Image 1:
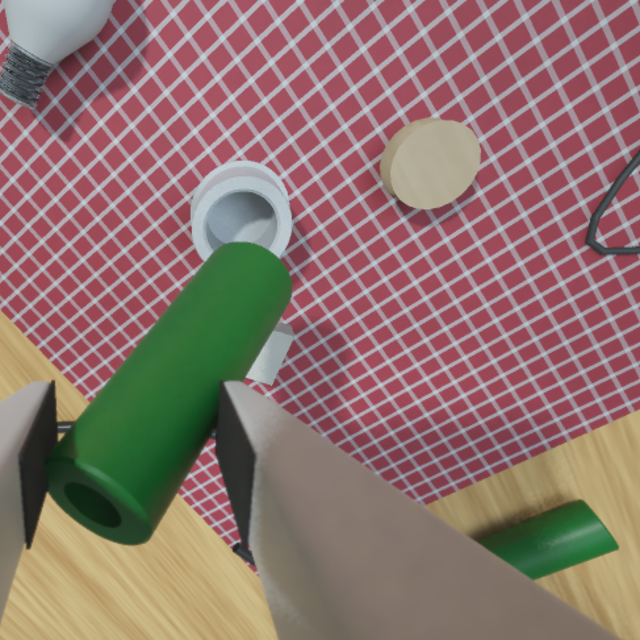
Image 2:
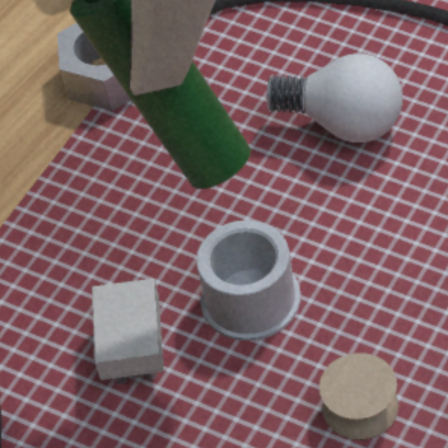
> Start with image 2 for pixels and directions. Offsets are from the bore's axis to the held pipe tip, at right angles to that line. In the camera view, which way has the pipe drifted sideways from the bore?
To the left

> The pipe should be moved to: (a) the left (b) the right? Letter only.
b

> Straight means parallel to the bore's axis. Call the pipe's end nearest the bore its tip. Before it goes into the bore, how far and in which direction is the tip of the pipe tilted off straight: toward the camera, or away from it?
20° toward the camera

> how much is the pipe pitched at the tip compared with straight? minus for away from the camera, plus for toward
+20°

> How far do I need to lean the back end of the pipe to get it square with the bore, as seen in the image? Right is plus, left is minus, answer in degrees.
21°

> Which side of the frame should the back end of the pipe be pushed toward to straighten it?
Right

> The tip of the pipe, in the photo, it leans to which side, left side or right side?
right
